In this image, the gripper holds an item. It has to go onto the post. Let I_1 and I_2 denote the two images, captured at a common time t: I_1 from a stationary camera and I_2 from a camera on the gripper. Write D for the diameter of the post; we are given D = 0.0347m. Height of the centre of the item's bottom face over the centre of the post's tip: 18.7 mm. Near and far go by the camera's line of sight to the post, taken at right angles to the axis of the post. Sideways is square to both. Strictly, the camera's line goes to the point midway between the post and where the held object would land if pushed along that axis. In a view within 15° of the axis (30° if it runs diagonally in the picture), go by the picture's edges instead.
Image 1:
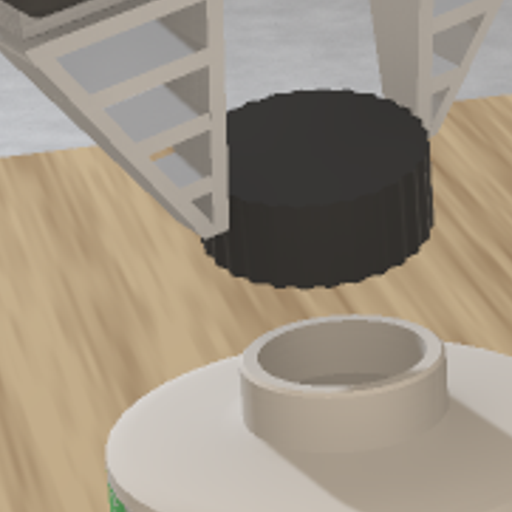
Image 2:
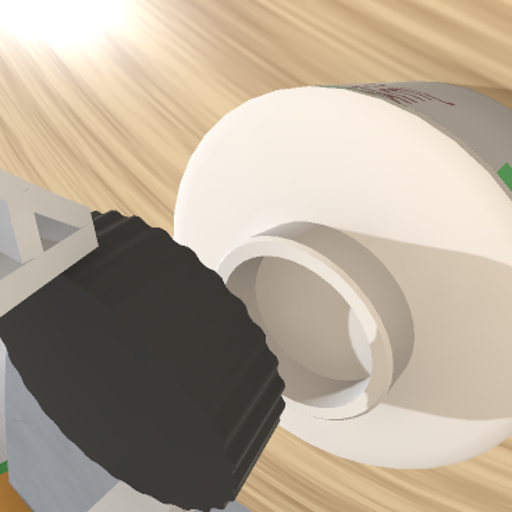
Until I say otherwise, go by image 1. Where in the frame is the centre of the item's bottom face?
(317, 225)

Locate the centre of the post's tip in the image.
(342, 352)

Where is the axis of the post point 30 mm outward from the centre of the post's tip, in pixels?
(332, 183)

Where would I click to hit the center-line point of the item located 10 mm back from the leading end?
(313, 175)

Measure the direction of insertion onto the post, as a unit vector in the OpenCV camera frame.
[0.03, 0.95, 0.30]

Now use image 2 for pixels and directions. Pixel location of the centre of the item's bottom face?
(160, 339)

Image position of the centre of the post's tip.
(291, 336)

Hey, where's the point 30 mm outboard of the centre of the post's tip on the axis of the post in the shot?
(167, 427)

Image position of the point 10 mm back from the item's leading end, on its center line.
(120, 376)

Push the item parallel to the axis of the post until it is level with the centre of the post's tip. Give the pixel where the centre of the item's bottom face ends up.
(236, 298)

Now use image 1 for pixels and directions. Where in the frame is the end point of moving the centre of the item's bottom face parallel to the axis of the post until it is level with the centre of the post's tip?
(323, 328)

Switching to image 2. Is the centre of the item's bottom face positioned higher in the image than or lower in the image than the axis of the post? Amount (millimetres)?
10.1 mm higher

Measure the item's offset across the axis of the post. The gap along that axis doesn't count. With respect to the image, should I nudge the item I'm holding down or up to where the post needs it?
down

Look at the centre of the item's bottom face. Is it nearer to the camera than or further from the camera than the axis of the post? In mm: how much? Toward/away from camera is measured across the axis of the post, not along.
5.5 mm further

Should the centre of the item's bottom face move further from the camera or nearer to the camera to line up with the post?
nearer

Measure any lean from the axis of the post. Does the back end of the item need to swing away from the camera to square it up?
Yes

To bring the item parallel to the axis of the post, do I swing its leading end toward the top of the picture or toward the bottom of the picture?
down
